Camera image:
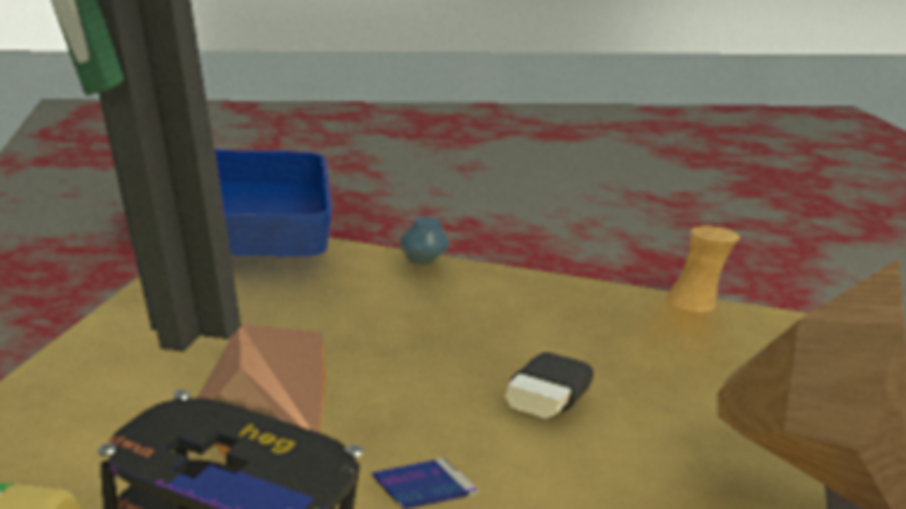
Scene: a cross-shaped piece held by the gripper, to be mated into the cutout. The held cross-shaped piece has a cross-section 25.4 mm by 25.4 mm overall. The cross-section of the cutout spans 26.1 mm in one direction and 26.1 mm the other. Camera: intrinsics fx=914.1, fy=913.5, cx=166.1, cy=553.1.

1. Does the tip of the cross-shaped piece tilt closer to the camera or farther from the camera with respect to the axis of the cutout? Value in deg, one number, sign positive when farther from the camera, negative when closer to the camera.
2
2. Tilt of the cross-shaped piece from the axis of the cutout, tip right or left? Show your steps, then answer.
Tip at (195, 328)
50 mm back along its center line: (160, 143)
If it were straight, that would be at (197, 138)
The difference has a component of 37.1 px left
At about 4.08 px/mm, that's 37.1 / 4.08 = 9.1 mm
Its rear end leans asin(9.1 / 50) = 10° that way, so its tip points right
So: right
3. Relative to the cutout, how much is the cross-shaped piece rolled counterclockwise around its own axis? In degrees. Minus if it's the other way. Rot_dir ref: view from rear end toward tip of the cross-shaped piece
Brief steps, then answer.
Across its tip, its midline runs from (158, 324) to (234, 333)
Matched to the cutout, that would run from (159, 323) to (234, 333)
So it's rolled about 1° counterclockwise
So: 1
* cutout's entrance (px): (206, 454)
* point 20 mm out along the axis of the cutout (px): (207, 396)
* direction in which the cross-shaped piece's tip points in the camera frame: [0.19, 0.75, 0.63]
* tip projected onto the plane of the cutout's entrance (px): (194, 449)
